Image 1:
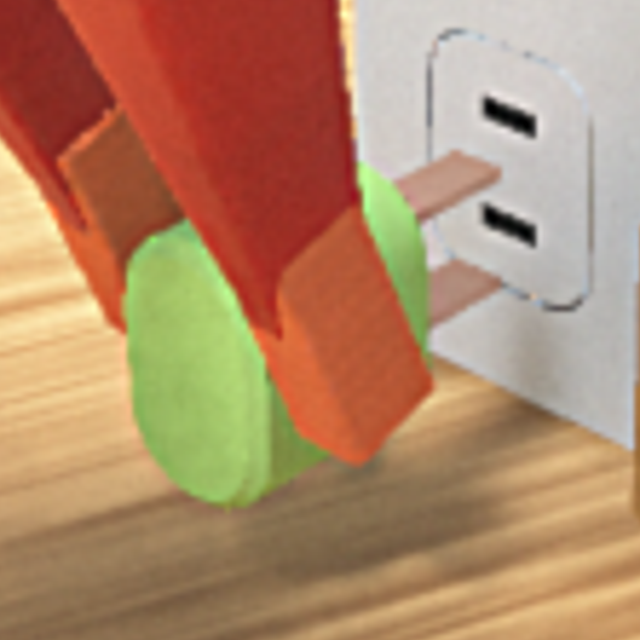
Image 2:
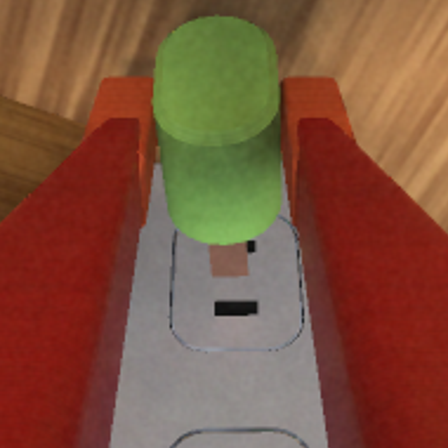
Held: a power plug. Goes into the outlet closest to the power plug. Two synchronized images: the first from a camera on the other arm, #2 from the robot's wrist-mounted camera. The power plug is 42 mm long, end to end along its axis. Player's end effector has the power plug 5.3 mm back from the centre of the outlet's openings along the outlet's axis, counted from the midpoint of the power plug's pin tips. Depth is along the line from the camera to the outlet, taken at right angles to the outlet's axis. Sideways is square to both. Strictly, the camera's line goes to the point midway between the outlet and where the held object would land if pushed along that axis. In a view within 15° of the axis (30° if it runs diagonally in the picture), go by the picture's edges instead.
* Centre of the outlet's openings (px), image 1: [508, 171]
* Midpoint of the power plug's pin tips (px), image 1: [480, 218]
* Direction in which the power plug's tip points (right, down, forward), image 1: [0.68, -0.31, 0.66]
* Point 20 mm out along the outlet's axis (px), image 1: [374, 238]
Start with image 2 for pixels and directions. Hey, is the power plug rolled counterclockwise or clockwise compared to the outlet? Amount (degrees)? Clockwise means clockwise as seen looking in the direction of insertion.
0°
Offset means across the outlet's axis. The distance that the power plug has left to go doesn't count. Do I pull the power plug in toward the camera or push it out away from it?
Pull it in toward the camera, 3 mm.
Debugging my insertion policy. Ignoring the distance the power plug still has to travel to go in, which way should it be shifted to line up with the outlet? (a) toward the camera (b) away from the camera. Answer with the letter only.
a
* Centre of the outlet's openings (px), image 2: [235, 276]
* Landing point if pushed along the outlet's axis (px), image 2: [230, 261]
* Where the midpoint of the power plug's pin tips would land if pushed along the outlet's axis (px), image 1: [515, 200]
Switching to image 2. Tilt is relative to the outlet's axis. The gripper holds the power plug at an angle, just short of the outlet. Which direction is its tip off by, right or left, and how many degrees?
Right, 2 degrees
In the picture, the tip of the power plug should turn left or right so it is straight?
left
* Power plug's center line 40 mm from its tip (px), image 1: [202, 371]
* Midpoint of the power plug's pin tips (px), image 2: [229, 243]
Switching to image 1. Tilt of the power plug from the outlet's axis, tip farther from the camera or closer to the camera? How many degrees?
Farther, 2°
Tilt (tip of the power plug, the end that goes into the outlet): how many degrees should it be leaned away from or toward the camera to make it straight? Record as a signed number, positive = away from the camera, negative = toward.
-2°
